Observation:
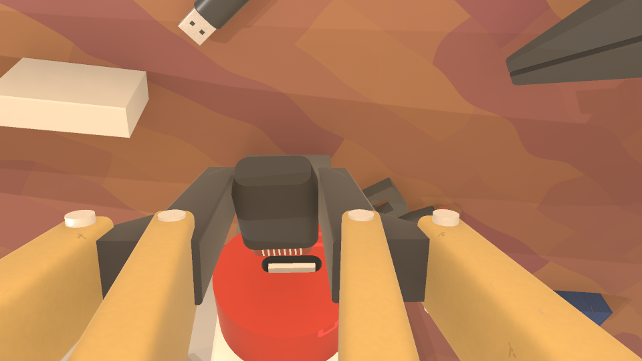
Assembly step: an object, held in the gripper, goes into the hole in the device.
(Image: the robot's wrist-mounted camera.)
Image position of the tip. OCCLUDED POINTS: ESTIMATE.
(282, 246)
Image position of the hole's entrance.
(291, 263)
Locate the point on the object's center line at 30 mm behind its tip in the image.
(274, 184)
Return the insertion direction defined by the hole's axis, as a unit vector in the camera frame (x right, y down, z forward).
[-0.04, 0.78, 0.63]
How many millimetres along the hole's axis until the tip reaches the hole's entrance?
8.3 mm
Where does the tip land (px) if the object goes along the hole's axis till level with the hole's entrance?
(283, 264)
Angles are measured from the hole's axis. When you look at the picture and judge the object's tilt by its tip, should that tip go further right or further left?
The tip should go further left.
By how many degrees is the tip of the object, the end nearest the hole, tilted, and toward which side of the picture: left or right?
3° to the right
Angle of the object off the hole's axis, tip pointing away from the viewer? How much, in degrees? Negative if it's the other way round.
+10
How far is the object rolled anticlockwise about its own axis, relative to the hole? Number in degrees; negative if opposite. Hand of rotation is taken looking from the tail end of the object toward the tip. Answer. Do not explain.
-1
